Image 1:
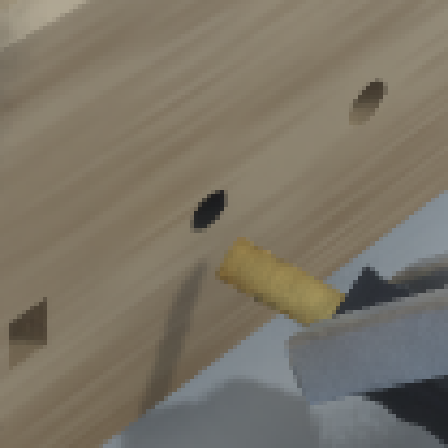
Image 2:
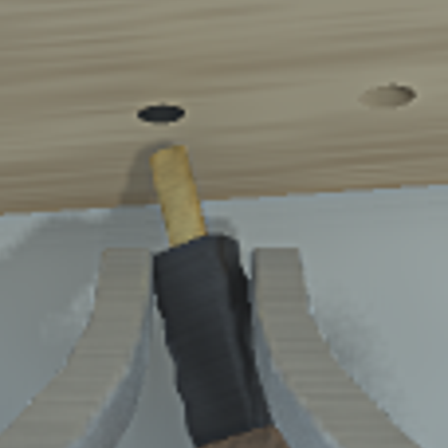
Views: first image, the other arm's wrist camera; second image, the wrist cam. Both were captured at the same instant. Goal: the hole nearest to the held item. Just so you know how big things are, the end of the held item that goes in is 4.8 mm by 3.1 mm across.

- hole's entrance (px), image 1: (209, 210)
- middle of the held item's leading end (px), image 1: (228, 257)
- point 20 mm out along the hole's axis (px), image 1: (379, 300)
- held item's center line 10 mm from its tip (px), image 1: (317, 306)
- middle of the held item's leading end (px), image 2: (167, 153)
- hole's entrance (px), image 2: (161, 114)
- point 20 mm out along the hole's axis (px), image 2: (161, 270)
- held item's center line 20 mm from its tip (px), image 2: (208, 314)
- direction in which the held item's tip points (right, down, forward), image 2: [-0.24, -0.95, 0.21]
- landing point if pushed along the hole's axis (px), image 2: (167, 133)
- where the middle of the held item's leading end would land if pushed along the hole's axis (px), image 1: (206, 245)
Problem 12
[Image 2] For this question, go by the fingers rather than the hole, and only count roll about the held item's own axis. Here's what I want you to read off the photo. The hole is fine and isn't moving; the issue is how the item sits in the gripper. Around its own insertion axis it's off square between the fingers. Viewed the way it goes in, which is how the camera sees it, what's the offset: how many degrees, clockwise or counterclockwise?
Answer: 26 degrees counterclockwise
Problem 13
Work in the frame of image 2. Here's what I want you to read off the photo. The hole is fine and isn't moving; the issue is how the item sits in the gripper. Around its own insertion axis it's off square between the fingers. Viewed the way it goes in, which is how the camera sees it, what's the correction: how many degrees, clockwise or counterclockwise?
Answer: 26 degrees clockwise
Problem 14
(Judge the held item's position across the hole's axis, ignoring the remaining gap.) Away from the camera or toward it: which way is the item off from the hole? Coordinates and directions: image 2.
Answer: away
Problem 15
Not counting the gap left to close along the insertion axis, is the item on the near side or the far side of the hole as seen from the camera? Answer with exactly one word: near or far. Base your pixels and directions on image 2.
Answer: far
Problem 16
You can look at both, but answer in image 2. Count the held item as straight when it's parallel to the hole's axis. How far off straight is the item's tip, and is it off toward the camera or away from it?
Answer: 10°, toward the camera
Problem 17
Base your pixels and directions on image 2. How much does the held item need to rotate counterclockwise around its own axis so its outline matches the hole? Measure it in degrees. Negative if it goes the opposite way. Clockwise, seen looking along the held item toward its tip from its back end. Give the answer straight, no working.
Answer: -21
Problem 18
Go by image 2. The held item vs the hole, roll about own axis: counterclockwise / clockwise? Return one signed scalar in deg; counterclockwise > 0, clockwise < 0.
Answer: 21
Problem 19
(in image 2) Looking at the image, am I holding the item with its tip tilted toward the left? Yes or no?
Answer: Yes
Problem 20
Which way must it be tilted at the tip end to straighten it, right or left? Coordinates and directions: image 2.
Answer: right
